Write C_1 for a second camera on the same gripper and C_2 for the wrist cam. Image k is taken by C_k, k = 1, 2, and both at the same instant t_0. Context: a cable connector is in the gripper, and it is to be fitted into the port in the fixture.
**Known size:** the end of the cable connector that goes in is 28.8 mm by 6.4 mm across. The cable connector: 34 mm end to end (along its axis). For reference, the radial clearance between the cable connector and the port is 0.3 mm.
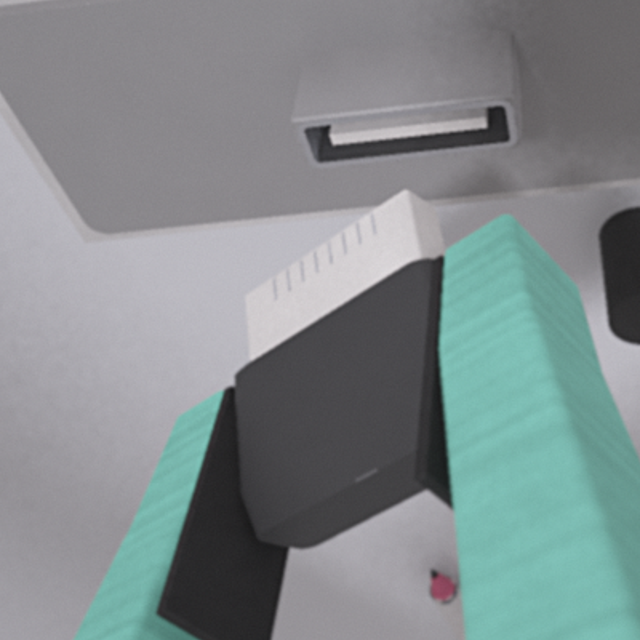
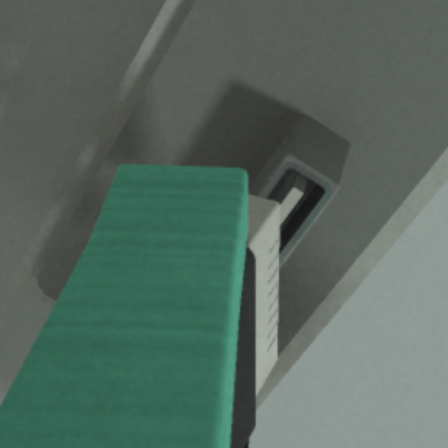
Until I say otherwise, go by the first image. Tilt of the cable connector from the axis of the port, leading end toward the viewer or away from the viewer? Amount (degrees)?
Toward, 4°
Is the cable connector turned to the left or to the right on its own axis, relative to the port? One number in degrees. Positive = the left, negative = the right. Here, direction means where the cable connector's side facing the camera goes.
+28
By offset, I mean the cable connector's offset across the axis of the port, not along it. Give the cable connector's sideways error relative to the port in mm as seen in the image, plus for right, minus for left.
-7.8 mm
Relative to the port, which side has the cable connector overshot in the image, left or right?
Left
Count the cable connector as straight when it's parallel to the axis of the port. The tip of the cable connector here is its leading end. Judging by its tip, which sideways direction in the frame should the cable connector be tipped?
Right
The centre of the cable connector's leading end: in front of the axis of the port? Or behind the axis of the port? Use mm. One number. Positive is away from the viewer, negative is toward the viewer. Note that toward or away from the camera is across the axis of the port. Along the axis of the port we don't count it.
+2.9
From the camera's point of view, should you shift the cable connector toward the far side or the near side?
The near side
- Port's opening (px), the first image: (407, 134)
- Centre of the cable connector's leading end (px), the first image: (338, 252)
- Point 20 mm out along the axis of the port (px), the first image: (399, 235)
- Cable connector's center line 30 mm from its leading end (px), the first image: (368, 460)
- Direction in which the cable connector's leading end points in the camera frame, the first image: [-0.21, -0.78, 0.59]
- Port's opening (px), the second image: (261, 242)
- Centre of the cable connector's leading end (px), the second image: (257, 280)
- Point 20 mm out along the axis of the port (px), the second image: (234, 313)
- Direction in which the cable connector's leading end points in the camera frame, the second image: [0.35, -0.55, 0.76]
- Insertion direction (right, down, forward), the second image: [0.14, -0.50, 0.85]
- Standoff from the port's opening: 21.7 mm
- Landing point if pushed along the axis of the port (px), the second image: (284, 205)
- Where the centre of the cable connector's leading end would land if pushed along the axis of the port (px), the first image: (353, 143)
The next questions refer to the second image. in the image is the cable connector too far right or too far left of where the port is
too far right
